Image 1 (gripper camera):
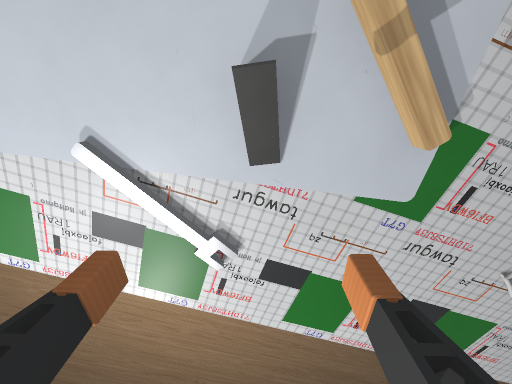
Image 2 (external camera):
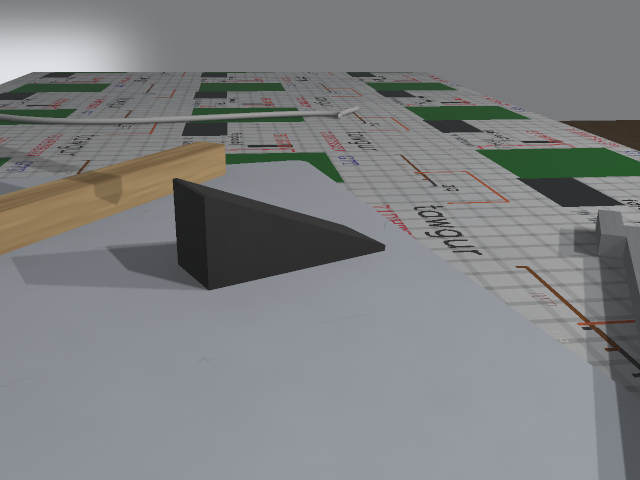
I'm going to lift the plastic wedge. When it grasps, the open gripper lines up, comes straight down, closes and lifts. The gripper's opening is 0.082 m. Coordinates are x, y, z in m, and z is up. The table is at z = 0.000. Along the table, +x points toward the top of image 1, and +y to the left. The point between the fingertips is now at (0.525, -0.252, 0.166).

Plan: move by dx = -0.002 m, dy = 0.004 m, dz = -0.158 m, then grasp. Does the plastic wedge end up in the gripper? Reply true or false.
false

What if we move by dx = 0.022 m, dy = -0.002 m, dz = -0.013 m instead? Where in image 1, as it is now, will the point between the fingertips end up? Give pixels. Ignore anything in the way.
(240, 199)

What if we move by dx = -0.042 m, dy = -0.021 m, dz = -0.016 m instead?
(279, 306)

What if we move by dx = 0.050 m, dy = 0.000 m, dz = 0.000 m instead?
(224, 129)

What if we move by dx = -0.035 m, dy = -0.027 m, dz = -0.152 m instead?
(275, 190)

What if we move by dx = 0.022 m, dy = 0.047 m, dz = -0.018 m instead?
(123, 194)

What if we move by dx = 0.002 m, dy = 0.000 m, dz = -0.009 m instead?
(235, 248)

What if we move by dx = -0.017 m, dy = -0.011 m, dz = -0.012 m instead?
(262, 275)
